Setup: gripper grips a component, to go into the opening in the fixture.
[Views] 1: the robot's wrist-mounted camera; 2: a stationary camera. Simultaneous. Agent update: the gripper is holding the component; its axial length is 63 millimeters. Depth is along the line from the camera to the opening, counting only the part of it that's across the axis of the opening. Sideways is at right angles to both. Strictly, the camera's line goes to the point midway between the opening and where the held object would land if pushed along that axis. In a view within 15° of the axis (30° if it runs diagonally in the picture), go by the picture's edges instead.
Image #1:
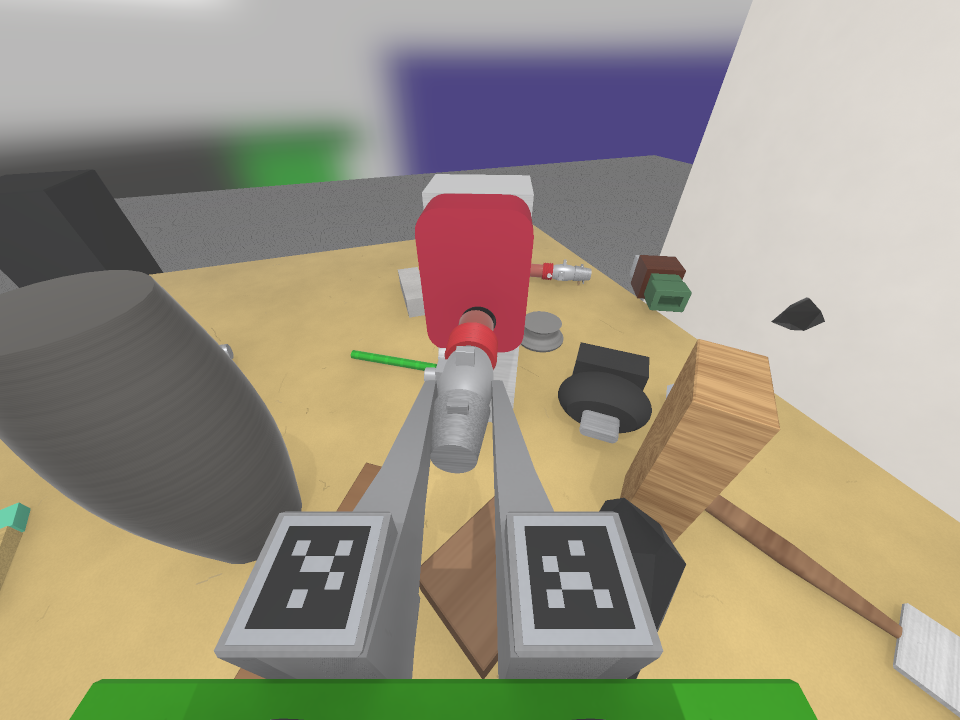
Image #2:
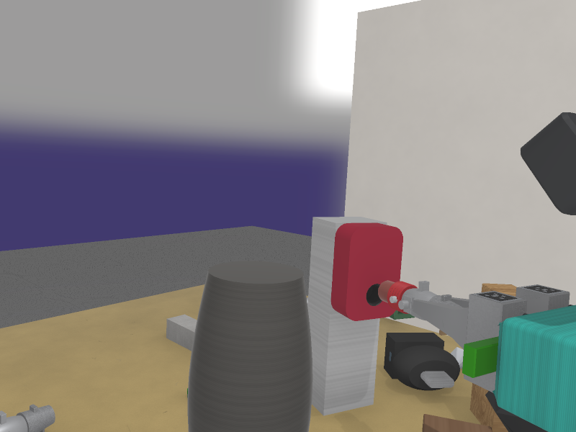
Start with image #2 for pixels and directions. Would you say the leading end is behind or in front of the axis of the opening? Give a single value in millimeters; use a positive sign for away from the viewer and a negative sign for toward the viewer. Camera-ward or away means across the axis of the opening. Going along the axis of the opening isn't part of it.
-2.5

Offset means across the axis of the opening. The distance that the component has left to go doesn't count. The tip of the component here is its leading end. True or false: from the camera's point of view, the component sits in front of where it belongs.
True
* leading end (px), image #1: (476,324)
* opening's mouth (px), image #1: (478,321)
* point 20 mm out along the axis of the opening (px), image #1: (474,350)
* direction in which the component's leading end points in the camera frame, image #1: [0.08, -0.61, 0.78]
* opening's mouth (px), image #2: (375,294)
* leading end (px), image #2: (386,290)
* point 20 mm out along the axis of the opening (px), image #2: (394,303)
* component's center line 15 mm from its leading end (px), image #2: (401,296)
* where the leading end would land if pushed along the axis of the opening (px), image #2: (376,286)
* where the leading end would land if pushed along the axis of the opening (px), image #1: (478,310)
